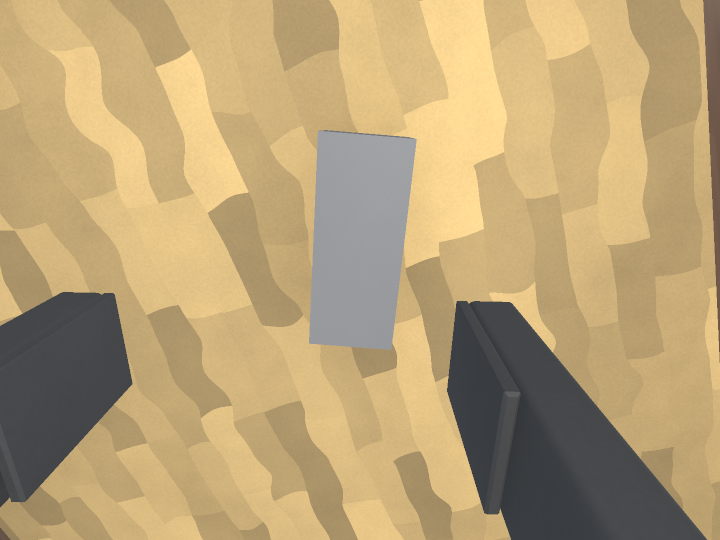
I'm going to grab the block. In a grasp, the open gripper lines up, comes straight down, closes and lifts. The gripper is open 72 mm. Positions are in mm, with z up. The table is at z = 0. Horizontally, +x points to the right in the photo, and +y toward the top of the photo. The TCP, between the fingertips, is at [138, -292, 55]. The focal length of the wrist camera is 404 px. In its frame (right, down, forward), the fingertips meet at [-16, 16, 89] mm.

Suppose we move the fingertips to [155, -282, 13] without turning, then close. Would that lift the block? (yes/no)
yes
